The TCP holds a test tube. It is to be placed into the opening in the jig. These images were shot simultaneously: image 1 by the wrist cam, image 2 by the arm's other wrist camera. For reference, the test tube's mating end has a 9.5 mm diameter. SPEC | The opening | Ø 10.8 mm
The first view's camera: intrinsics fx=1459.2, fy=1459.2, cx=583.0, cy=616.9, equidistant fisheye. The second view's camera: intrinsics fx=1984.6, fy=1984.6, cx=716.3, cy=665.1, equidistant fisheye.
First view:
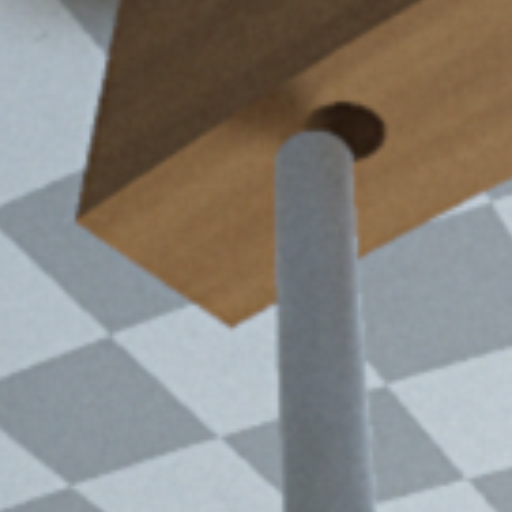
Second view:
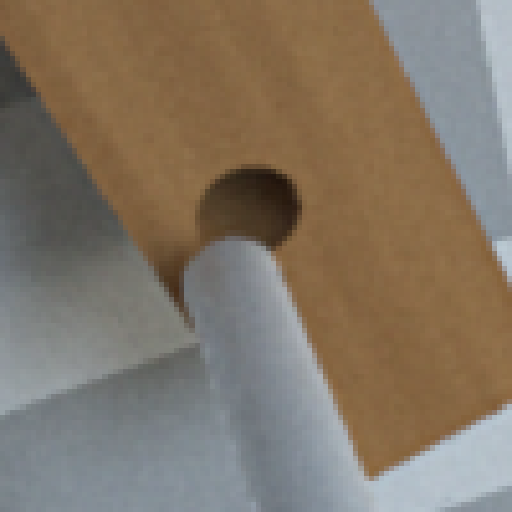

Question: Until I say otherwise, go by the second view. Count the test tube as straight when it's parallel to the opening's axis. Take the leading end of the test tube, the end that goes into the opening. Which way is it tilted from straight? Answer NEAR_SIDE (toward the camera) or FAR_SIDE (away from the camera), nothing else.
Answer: FAR_SIDE

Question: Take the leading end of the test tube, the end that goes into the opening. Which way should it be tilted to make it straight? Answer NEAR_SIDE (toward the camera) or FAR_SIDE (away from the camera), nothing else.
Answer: NEAR_SIDE

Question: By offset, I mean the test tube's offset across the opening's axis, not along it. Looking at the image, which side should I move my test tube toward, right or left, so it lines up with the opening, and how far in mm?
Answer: Right, 4 mm

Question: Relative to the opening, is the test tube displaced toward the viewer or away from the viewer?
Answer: Away from the viewer

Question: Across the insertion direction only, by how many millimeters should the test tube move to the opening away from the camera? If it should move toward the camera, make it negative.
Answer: -2 mm
